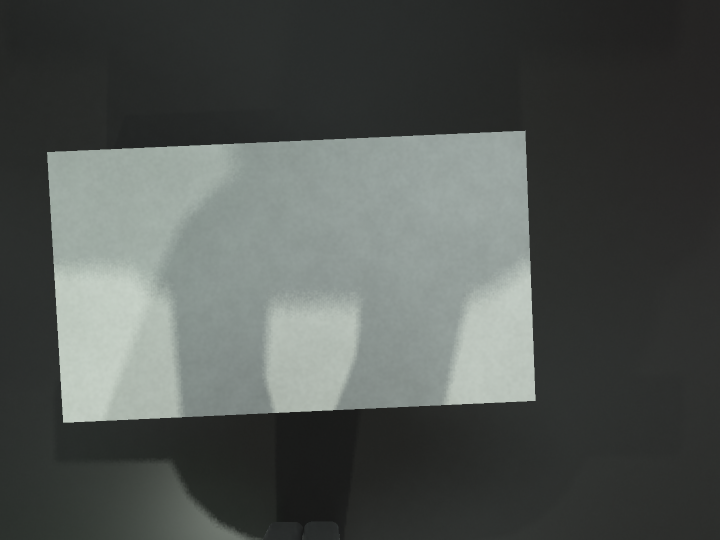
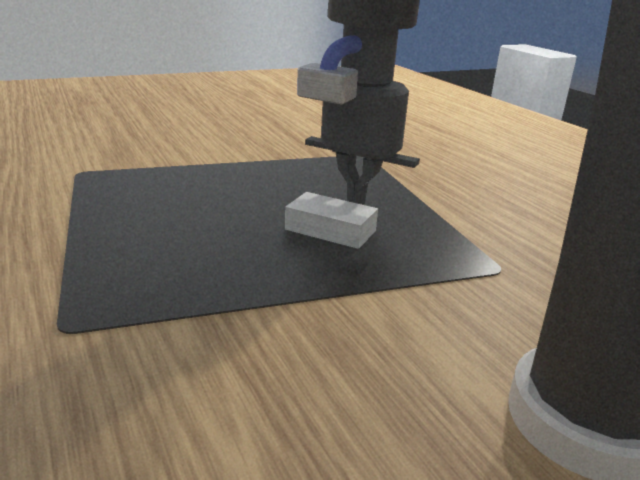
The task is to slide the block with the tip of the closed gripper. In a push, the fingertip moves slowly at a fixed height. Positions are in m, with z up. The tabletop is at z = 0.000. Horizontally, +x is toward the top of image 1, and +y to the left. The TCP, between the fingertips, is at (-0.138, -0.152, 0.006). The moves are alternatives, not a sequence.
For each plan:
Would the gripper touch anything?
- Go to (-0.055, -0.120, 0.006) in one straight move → Yes.
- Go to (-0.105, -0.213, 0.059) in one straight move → No.
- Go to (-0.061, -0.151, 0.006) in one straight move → Yes.
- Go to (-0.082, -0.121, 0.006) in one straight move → Yes.
